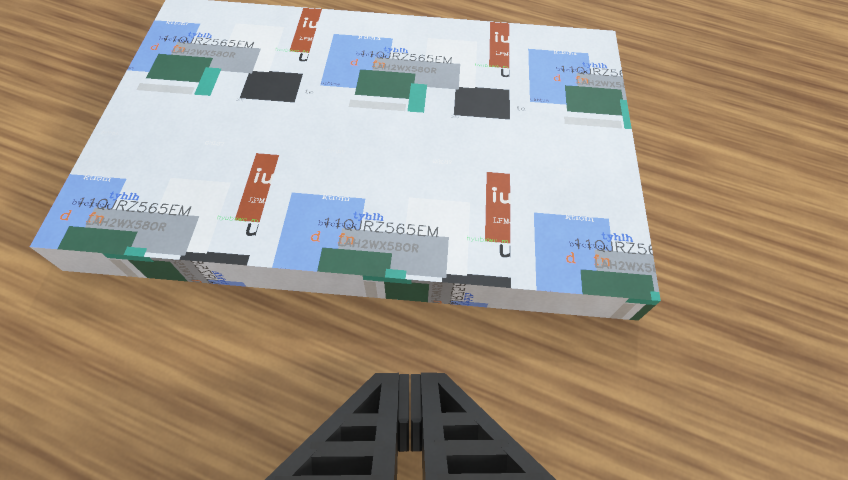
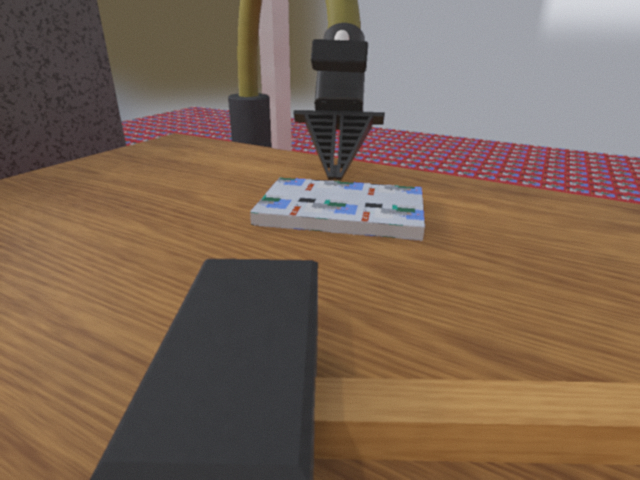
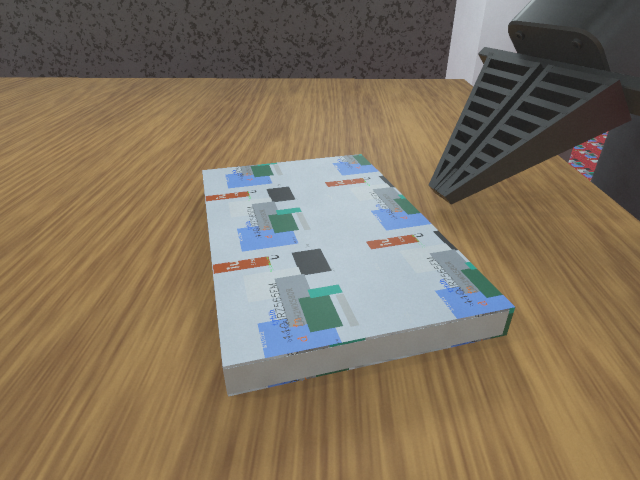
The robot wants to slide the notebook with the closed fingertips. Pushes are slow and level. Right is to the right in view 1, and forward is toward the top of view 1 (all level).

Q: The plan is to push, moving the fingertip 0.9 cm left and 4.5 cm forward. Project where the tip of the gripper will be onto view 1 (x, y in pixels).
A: [377, 212]

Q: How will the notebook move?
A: It slides along with almost no turn.
